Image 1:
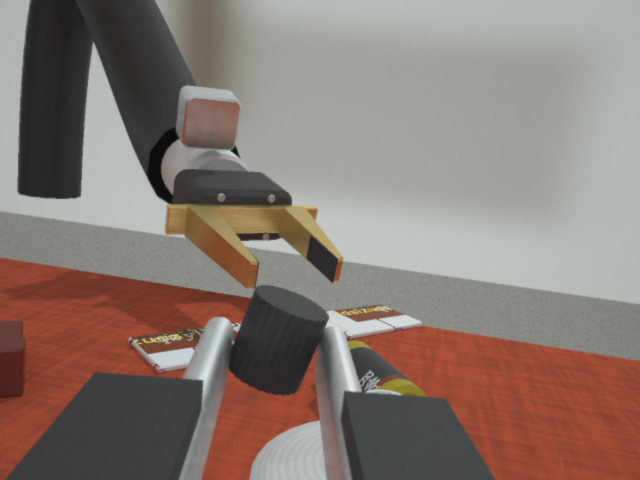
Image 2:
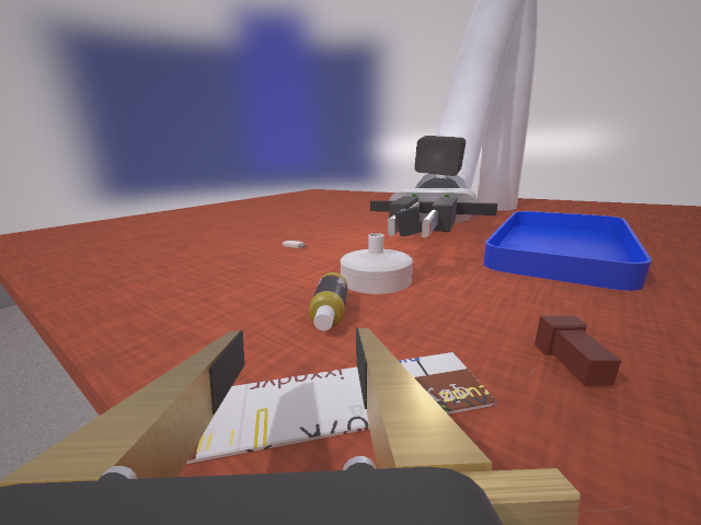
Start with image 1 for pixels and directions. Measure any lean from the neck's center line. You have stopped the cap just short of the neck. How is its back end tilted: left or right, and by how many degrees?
Right, 16°
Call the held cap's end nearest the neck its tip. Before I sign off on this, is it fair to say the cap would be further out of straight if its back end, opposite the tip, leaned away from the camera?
Yes
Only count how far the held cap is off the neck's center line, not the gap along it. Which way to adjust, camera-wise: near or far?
Far.
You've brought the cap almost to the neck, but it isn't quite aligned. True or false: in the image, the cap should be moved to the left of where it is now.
False
